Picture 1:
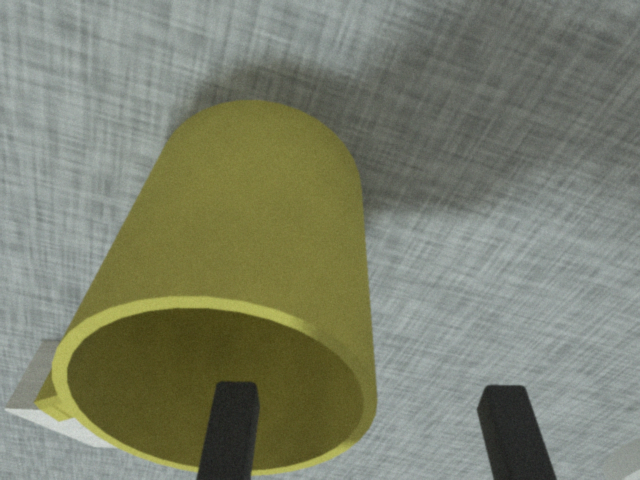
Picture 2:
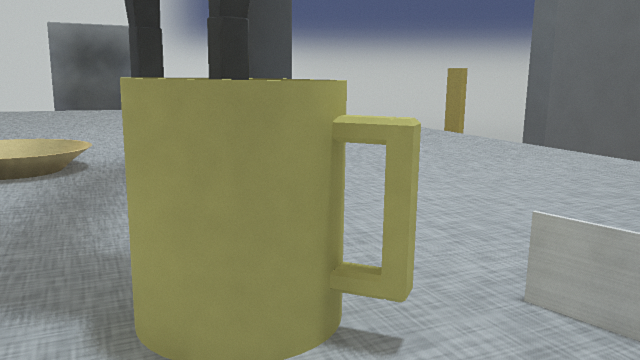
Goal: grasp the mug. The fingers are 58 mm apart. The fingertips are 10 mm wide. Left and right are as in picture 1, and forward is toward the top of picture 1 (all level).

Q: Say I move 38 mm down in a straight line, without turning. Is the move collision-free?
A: Yes.
